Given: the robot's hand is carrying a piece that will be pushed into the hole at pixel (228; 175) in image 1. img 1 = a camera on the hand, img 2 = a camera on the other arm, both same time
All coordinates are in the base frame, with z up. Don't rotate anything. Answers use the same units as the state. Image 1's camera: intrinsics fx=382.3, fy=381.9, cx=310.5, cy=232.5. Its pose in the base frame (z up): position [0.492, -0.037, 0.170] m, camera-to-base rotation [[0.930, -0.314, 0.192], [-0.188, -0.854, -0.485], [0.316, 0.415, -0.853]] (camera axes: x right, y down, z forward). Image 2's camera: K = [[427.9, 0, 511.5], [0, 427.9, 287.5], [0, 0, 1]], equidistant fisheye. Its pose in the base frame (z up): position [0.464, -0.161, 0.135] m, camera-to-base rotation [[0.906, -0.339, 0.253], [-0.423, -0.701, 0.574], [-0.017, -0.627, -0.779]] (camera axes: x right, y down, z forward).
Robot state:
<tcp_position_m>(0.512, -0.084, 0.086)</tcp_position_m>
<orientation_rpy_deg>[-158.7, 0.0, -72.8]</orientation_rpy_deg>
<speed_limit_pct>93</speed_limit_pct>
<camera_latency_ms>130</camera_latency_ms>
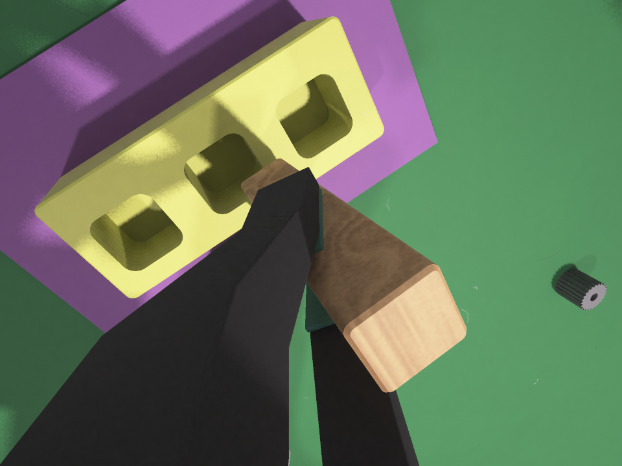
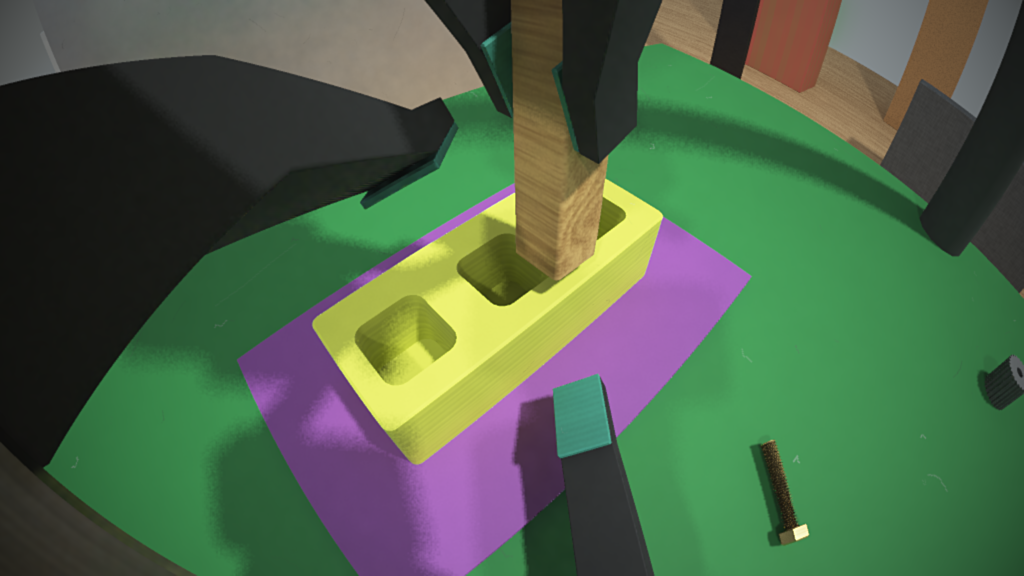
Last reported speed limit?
93%

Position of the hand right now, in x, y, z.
(0.512, -0.084, 0.086)

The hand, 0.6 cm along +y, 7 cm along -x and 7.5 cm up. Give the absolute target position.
(0.442, -0.078, 0.161)
